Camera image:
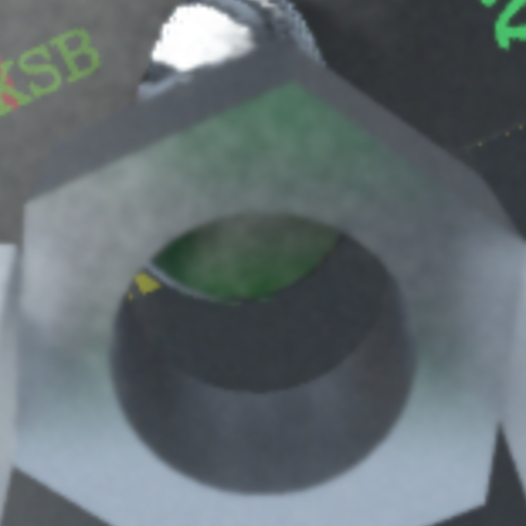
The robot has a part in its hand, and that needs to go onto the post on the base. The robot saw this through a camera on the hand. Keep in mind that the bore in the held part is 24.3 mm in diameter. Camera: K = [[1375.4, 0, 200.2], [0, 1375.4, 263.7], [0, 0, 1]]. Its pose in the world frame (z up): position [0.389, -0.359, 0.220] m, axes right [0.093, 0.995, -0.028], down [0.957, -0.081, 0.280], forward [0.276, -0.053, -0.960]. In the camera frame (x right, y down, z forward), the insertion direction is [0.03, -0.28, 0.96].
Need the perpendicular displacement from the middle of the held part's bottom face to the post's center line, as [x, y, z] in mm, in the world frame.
[-8.3, -1.4, 0.0]
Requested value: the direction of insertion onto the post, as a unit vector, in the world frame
[0.00, 0.00, -1.00]
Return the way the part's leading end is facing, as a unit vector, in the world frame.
[-0.05, -0.01, -1.00]
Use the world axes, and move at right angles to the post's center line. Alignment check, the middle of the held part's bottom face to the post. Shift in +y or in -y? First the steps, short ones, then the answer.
Move right ≈ -2.2 mm, along [0.09, 1.00, 0.00]
Move down in the image ≈ -8.1 mm, along [1.00, -0.09, 0.00]
y: -2.2 × 1.0 + -8.1 × -0.09 = -1.5 mm
Final answer: -y
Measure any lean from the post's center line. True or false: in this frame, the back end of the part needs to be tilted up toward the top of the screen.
True
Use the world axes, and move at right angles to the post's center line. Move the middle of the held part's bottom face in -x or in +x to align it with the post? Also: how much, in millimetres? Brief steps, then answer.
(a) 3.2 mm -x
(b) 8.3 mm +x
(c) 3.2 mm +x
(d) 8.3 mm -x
Move right ≈ -2.2 mm, along [0.09, 1.00, 0.00]
Move down in the image ≈ -8.1 mm, along [1.00, -0.09, 0.00]
x: -2.2 × 0.09 + -8.1 × 1.0 = -8.3 mm
Final answer: d
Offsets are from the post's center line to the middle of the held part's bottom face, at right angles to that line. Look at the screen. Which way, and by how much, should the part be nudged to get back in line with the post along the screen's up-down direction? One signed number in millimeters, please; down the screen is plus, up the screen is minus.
-8.1 mm
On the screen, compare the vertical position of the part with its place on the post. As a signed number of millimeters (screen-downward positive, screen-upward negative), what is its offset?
+8.1 mm
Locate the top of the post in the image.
(234, 185)
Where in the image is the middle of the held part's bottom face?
(256, 273)
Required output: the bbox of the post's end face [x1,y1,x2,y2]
[116, 67, 352, 297]
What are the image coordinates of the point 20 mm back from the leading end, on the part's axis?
(262, 357)
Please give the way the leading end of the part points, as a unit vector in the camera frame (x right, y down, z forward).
[0.01, -0.32, 0.95]
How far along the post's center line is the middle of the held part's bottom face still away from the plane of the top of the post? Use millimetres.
Hard to tell from nearly end-on: probably 0 to 4 mm. A side view would settle it.
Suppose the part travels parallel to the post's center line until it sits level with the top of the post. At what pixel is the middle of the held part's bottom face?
(256, 269)
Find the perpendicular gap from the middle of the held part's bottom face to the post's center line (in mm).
8.4 mm
